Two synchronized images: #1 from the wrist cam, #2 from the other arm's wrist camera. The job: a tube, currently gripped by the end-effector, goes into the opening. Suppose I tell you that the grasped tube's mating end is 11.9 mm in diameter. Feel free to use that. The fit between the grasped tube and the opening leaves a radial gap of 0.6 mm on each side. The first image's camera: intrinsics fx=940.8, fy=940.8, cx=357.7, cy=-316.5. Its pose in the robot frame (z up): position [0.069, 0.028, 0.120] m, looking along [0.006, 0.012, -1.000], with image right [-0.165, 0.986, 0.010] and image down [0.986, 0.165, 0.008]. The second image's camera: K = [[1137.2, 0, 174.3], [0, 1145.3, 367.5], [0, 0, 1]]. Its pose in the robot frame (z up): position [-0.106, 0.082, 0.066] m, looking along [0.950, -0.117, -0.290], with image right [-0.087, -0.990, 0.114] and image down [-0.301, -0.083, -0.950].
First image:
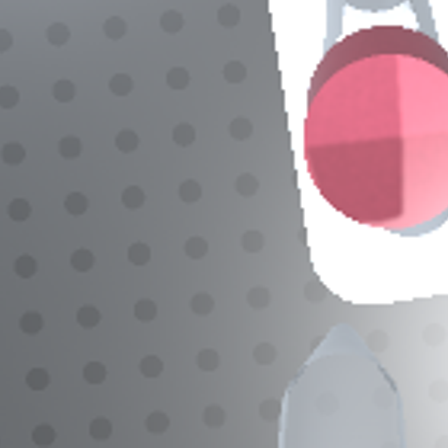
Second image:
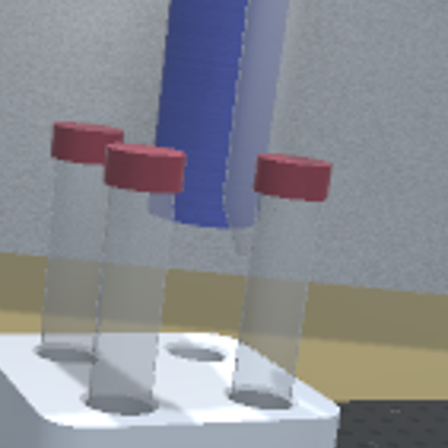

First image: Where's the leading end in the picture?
[342, 336]

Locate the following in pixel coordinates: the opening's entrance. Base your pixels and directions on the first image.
[411, 191]

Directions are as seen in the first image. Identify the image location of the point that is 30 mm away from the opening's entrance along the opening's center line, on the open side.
[431, 357]

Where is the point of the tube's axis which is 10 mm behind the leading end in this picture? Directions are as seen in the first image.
[342, 408]

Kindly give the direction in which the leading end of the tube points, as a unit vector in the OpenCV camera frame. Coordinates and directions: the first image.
[-0.01, -0.01, 1.00]

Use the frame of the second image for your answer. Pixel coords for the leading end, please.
[242, 253]

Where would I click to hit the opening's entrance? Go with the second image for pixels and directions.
[197, 351]

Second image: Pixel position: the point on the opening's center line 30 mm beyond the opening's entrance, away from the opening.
[214, 216]

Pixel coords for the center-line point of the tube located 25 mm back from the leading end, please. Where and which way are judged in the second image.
[258, 139]

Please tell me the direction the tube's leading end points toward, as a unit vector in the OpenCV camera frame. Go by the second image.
[-0.11, 0.95, 0.29]

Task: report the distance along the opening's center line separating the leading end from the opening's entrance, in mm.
21.7

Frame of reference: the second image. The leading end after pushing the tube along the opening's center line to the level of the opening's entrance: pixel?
[230, 347]

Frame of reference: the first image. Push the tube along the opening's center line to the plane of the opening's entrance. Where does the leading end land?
[343, 220]

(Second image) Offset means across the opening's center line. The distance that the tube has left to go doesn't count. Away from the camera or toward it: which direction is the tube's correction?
Toward the camera.

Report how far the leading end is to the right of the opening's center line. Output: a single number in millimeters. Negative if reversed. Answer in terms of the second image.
7.2

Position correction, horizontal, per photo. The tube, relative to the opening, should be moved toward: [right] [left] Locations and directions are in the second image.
Left

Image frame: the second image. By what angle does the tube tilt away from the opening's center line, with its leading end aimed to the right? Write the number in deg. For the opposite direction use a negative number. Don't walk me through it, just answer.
0

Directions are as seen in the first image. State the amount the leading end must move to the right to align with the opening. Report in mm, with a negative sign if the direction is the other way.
9.0
